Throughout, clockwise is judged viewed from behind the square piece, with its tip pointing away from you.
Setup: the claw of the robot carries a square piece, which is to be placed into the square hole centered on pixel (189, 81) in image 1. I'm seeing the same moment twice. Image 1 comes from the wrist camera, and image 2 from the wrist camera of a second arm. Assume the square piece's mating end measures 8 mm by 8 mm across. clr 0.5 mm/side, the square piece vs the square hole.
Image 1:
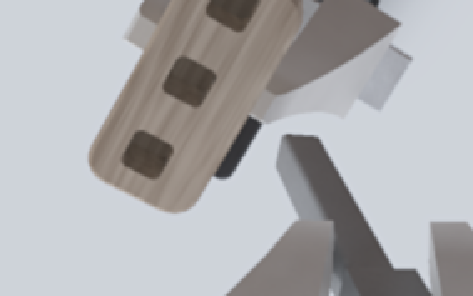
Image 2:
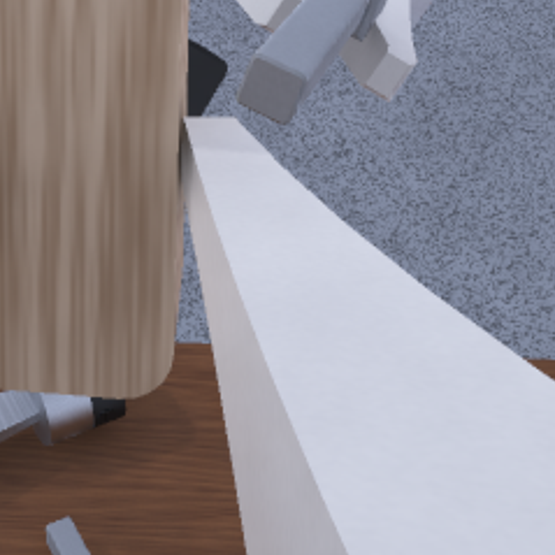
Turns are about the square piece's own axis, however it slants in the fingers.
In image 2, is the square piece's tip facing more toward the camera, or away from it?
toward
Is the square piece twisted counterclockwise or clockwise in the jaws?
clockwise
